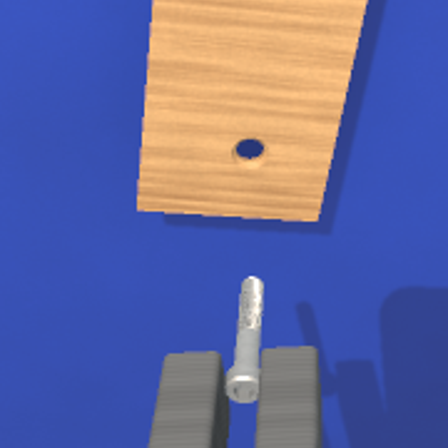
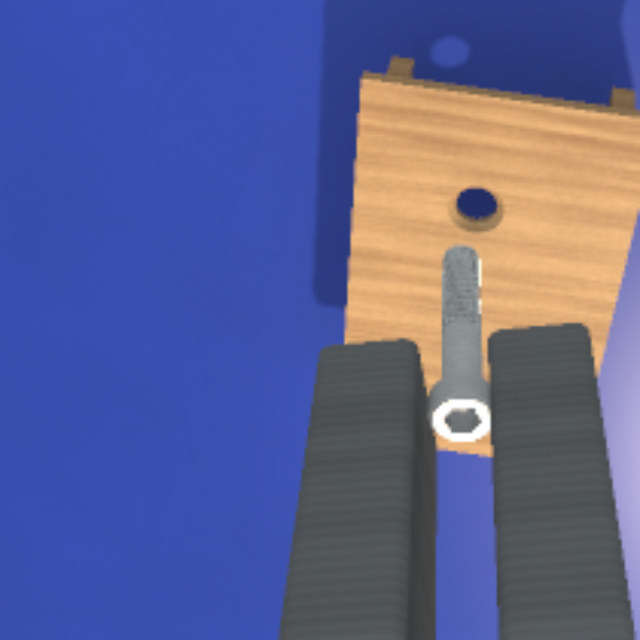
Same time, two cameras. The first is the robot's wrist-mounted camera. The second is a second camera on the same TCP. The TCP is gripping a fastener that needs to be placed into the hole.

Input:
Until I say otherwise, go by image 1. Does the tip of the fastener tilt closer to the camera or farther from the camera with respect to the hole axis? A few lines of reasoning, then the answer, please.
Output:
If it were straight, the fastener would be seen about 45° from end-on
It's seen about 43° from end-on
Its tail end leans 45 - 43 = 2° closer to the camera, so its tip points farther from the camera
Answer: farther
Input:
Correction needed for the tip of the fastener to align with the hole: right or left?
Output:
right
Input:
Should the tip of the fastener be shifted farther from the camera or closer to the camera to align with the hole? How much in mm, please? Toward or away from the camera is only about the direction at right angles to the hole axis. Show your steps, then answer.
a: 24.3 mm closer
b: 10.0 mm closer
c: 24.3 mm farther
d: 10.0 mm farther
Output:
Image 1: tip at (252, 285), hole at (250, 153)
Image 2: tip at (461, 258), hole at (475, 209)
Let g be the gap along the axis, d the offset away from image 1's camera, and s the offset to the right in image 1
s ≈ -1.2 mm
In image 1 it looks 23.5 mm out along the axis: 0.59 g + 0.8 d = 23.5
In image 2 it looks 5.5 mm out along the axis: 0.53 g - 0.83 d + 0.16 s = 5.5
Solving: g = 26.3 mm, d = 10.0 mm
Answer: b
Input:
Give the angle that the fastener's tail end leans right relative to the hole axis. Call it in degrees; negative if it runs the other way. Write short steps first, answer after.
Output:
Tip at (252, 285)
20 mm back along its center line: (245, 369)
If it were straight, that would be at (258, 372)
The difference has a component of 12.0 px left
At about 6.27 px/mm, that's 12.0 / 6.27 = 1.9 mm
Its tail end leans asin(1.9 / 20) = 5° that way, so its tip points right
Answer: -5
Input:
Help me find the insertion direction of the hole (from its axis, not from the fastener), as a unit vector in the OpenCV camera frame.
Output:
[-0.14, -0.58, 0.80]
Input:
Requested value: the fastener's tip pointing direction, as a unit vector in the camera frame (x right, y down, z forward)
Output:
[-0.05, -0.55, 0.83]
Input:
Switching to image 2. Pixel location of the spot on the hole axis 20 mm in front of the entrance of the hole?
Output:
(461, 299)
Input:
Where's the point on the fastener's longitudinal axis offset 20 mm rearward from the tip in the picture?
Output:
(462, 386)
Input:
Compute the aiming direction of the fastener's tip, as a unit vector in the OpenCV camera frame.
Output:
[0.01, -0.62, 0.79]
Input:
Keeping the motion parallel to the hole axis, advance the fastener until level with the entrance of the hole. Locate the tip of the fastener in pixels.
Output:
(480, 142)
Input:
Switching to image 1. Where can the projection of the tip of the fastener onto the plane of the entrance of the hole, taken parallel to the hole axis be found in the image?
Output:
(247, 193)
